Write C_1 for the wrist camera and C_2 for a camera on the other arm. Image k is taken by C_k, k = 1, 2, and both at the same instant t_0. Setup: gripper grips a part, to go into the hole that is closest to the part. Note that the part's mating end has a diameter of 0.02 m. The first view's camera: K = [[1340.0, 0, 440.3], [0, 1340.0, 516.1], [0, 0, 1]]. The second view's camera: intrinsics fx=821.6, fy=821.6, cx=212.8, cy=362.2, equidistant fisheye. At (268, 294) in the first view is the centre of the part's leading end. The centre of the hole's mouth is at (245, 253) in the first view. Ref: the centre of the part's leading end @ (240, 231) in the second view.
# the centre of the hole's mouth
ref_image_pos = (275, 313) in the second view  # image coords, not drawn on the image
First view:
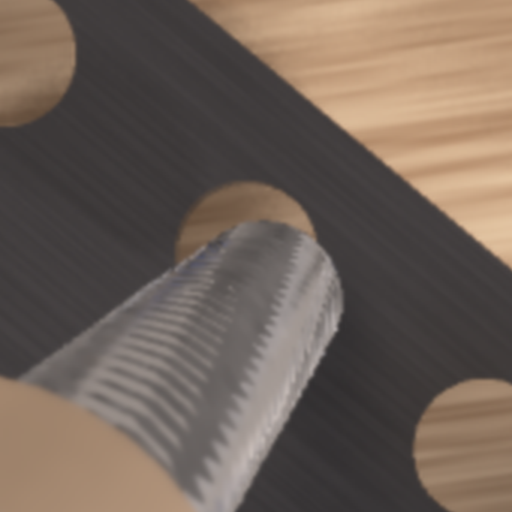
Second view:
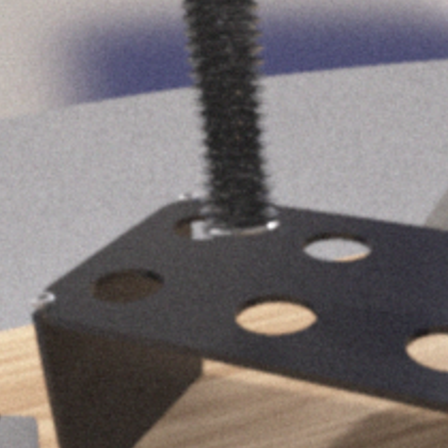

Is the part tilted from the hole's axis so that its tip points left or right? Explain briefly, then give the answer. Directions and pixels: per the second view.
Tip at (240, 231)
50 mm back along its center line: (222, 31)
If it were straight, that would be at (229, 31)
The difference has a component of 8.6 px left
At about 4.26 px/mm, that's 8.6 / 4.26 = 2.0 mm
Its back end leans asin(2.0 / 50) = 2° that way, so its tip points right
Final answer: Right

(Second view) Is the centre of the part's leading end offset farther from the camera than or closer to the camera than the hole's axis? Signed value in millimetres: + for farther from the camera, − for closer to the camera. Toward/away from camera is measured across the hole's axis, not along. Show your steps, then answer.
Tip at (240, 231), hole at (275, 313)
Gap along the axis ≈ 20.3 mm
Pushed straight in, it lands at (244, 302)
Its miss has a component of 11.3 px farther from the camera
Scale that way ≈ 1.84 px/mm
Offset = 11.3 / 1.84 = 6.1 mm
Final answer: 6.1

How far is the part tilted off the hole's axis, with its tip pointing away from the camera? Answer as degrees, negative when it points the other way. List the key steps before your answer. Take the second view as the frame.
If it were straight, the part would be seen about 67° from end-on
It's seen about 83° from end-on
Its back end leans 83 - 67 = 16° farther from the camera, so its tip points closer to the camera
Final answer: -16
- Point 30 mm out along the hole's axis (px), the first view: (205, 222)
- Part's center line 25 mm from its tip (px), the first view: (231, 335)
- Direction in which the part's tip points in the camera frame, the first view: [0.05, -0.34, 0.94]
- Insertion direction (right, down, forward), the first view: [0.02, -0.07, 1.00]
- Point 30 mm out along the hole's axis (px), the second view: (272, 202)
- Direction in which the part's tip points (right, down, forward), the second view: [0.09, 0.96, 0.27]
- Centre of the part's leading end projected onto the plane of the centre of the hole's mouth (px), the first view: (289, 307)

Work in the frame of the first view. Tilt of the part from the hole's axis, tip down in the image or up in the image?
Up

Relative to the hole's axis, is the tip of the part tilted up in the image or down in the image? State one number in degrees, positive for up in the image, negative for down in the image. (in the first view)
16
